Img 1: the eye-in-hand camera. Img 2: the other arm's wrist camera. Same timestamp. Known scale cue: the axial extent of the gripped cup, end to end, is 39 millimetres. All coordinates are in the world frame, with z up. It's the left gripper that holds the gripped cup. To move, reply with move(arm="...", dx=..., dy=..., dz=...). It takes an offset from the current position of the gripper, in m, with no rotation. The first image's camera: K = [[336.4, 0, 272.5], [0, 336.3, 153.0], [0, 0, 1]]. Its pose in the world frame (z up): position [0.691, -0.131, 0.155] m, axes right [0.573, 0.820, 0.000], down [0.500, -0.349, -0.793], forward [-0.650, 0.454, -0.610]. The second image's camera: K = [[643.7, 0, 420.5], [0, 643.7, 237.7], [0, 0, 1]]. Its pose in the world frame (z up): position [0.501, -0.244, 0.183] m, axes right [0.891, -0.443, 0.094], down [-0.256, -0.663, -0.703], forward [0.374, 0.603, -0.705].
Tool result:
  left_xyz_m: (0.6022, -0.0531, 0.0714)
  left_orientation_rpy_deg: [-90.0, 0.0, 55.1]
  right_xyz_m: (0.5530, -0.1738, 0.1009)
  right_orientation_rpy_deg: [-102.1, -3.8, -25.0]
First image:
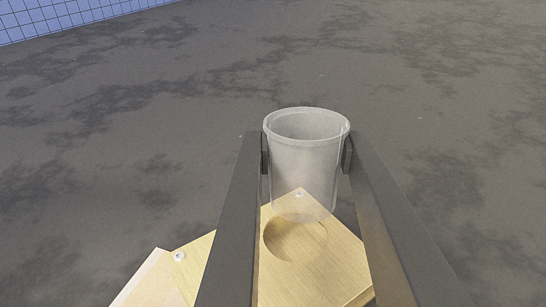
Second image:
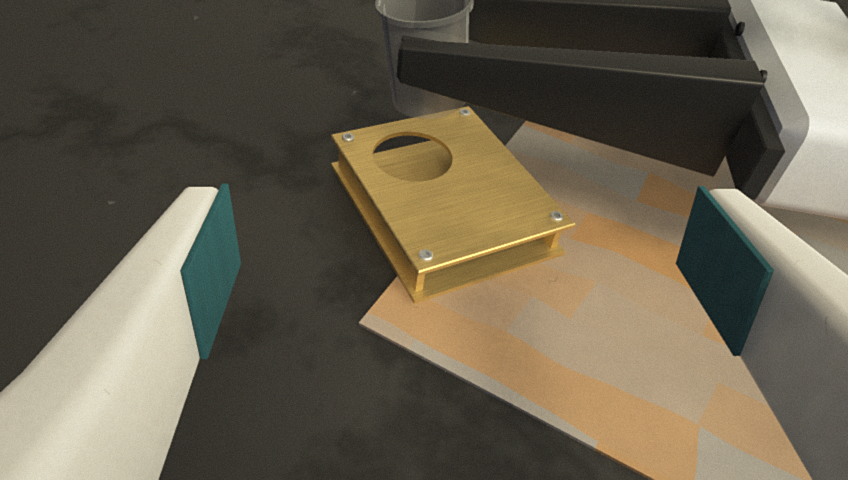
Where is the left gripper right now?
(0.6022, -0.0531, 0.0714)
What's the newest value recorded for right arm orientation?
[-102.1, -3.8, -25.0]
